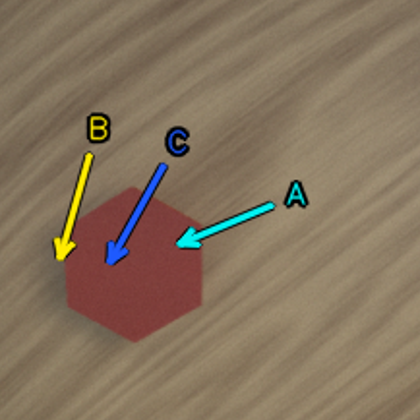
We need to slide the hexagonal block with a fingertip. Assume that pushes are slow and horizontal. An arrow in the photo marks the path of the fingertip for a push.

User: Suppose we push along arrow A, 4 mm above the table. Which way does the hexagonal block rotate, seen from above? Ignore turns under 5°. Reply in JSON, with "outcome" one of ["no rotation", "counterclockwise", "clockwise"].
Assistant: {"outcome": "no rotation"}
